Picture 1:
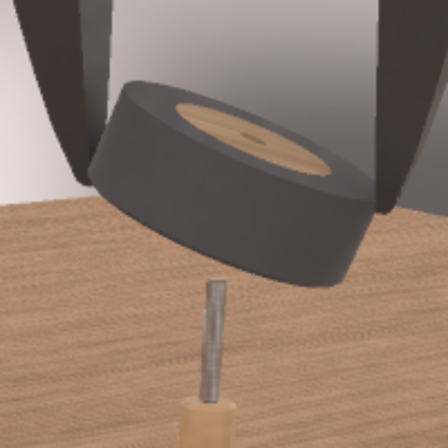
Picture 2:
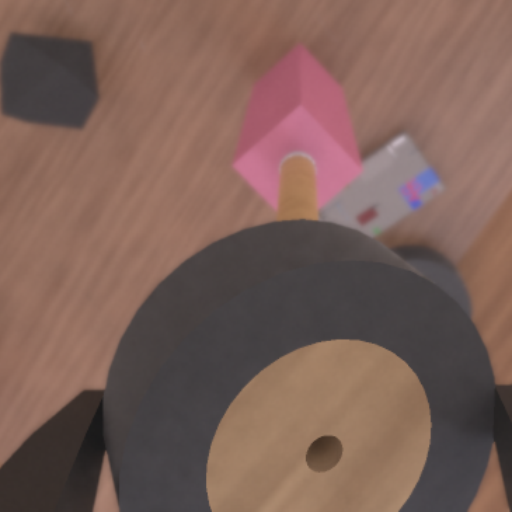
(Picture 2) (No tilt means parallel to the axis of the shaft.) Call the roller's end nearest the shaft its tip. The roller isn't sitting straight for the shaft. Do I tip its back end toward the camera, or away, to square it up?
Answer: Away
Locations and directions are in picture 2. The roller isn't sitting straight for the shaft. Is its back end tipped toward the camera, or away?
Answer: Toward
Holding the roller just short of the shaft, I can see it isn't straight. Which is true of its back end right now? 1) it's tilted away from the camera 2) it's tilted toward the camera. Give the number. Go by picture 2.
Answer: 2
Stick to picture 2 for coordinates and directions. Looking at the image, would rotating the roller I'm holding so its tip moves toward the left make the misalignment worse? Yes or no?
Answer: Yes
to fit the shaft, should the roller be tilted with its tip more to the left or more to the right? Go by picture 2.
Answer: right
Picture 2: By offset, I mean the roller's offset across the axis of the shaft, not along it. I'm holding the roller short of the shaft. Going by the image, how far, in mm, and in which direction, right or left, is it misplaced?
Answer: 2.3 mm, left
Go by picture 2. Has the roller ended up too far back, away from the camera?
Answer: No
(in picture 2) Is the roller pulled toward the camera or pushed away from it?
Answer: pulled
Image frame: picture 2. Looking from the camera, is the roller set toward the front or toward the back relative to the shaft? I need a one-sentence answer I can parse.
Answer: It is set toward the front.
